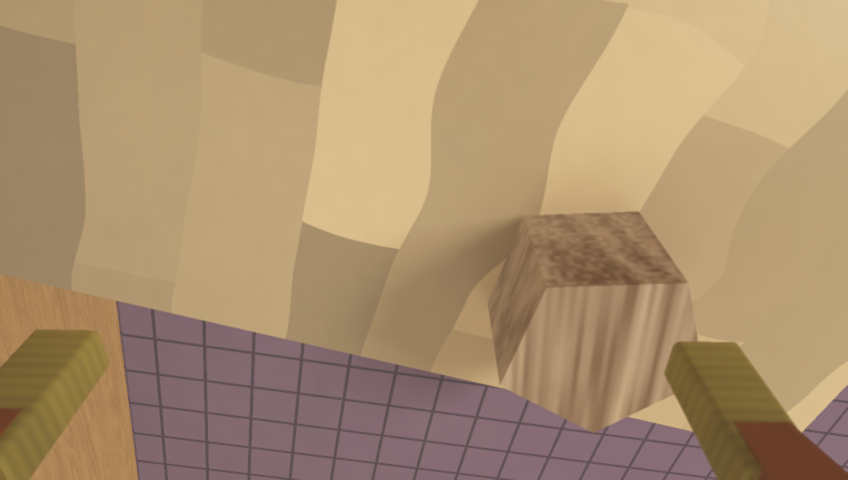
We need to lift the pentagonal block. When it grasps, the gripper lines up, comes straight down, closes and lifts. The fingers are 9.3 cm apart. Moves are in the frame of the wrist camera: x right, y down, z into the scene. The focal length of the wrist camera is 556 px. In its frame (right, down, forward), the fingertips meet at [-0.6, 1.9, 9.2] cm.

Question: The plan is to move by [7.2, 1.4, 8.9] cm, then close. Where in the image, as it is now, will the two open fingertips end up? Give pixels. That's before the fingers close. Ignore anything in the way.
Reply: [483, 338] and [768, 343]

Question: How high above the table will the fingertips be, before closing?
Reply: 3.1 cm

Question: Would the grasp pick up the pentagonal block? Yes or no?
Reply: Yes

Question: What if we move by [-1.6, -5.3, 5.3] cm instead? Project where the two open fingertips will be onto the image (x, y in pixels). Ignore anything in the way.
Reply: [162, 104] and [519, 112]

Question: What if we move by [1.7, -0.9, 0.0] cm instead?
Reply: [207, 293] and [768, 304]

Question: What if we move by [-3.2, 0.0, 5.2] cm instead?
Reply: [96, 308] and [454, 315]

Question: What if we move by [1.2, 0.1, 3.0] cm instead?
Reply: [236, 326] and [661, 333]

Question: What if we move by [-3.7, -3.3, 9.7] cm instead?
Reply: [160, 194] and [434, 199]

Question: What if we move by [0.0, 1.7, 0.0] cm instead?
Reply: [106, 448] and [667, 457]
